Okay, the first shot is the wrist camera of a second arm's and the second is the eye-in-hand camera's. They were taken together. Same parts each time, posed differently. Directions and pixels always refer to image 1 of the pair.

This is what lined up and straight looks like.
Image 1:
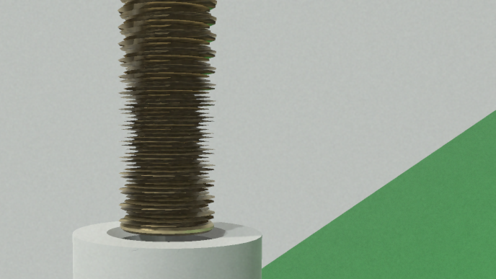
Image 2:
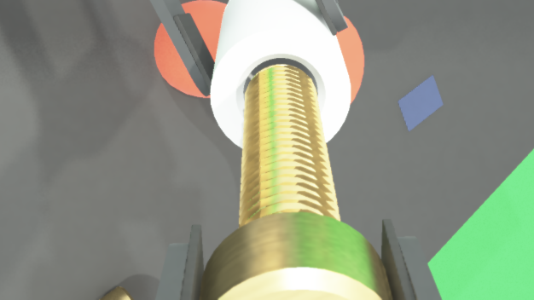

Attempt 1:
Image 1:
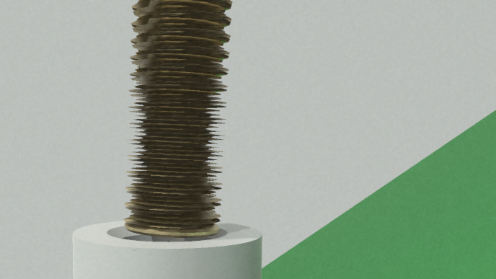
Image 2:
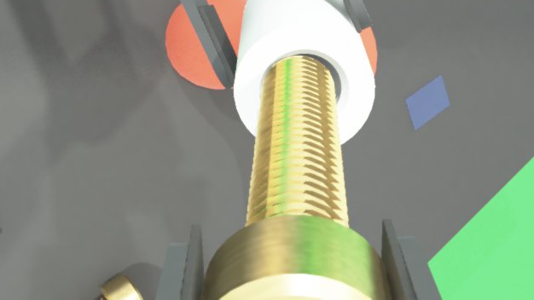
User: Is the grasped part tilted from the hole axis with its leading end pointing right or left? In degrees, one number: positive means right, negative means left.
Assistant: -2
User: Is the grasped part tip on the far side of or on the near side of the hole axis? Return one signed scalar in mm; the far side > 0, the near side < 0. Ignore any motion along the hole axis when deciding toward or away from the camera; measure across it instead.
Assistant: -1.9
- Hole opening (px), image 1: (166, 231)
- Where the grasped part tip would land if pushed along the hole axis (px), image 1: (171, 233)
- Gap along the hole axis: 0.5 mm

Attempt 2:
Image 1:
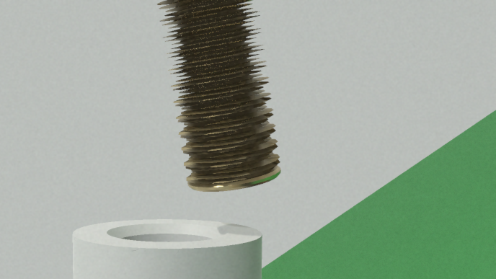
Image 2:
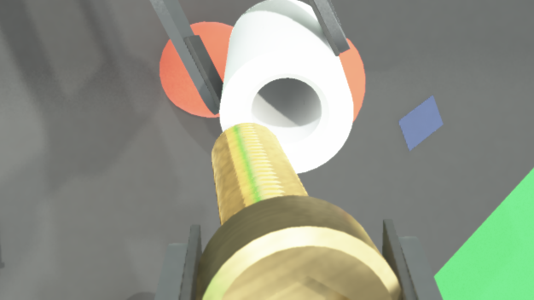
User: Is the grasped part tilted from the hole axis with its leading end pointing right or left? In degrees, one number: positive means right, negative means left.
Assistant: 9
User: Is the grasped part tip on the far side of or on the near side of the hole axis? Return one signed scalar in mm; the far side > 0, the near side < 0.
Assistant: 3.2
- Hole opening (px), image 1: (166, 231)
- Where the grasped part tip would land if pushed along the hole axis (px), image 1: (233, 230)
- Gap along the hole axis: 10.5 mm

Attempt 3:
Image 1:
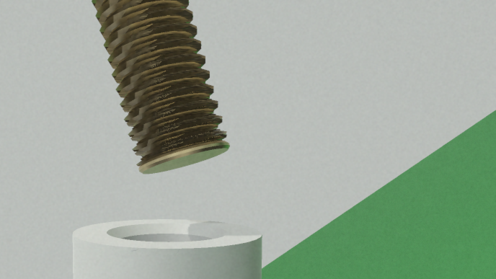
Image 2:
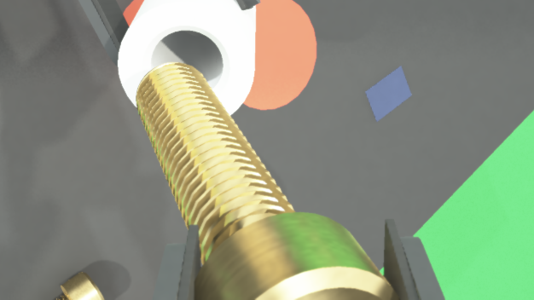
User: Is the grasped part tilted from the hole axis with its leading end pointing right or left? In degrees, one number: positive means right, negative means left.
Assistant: 16
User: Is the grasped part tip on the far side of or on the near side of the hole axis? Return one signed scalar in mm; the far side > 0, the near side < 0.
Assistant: 1.3
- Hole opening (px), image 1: (166, 231)
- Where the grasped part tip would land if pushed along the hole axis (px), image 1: (184, 230)
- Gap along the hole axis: 14.3 mm

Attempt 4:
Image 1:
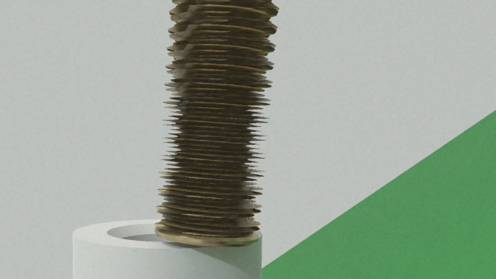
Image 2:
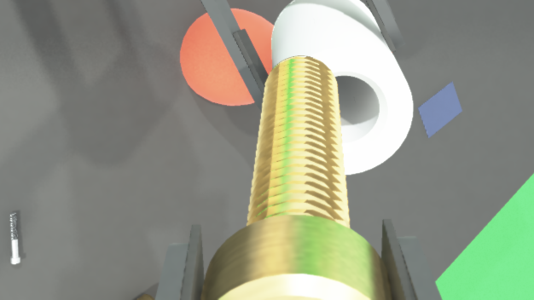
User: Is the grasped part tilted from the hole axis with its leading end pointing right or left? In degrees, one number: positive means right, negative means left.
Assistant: -4
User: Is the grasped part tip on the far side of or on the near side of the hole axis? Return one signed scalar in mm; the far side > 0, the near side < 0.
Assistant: -12.0
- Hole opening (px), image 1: (166, 231)
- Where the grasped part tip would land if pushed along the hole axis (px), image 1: (206, 242)
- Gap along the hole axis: 0.8 mm

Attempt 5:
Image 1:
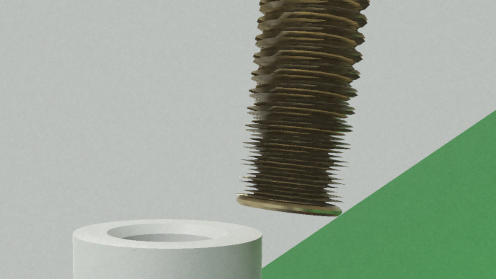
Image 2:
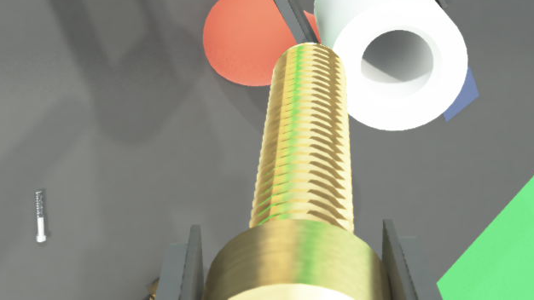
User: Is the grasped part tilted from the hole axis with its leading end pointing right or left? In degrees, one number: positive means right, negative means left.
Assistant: -6
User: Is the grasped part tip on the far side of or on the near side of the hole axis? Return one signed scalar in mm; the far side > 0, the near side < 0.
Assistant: -9.1
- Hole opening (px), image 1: (166, 231)
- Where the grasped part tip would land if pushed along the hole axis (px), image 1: (287, 241)
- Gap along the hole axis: 6.0 mm
